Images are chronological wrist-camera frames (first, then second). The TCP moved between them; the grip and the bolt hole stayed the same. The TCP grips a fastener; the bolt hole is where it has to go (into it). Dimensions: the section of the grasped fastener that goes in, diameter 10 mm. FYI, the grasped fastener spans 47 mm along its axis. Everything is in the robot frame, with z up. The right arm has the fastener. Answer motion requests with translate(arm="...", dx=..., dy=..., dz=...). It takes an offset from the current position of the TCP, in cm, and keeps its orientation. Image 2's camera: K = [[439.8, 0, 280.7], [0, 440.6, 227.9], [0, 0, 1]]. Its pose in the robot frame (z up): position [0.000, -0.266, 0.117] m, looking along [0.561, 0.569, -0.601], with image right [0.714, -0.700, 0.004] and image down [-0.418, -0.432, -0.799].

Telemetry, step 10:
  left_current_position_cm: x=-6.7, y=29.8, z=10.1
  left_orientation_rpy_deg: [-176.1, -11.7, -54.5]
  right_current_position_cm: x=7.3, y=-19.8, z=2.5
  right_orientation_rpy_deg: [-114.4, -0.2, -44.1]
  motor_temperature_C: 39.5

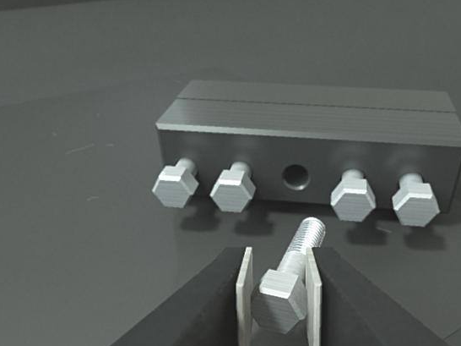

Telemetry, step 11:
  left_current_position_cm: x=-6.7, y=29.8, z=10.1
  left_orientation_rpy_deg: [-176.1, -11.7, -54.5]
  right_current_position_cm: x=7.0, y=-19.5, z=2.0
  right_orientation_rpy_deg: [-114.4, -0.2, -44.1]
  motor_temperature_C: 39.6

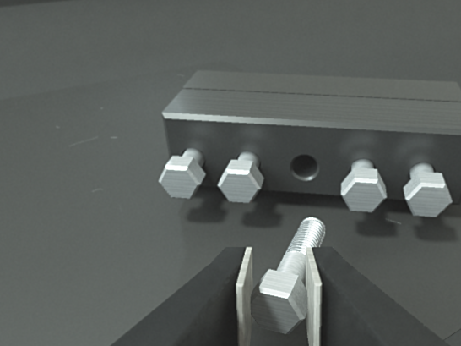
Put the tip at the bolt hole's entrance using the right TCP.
translate(arm="right", dx=2.8, dy=3.1, dz=0.2)
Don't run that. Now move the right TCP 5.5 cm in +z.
translate(arm="right", dx=0.0, dy=0.0, dz=5.5)
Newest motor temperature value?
39.6 C
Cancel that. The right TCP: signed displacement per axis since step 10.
x=-0.3, y=0.3, z=-0.5
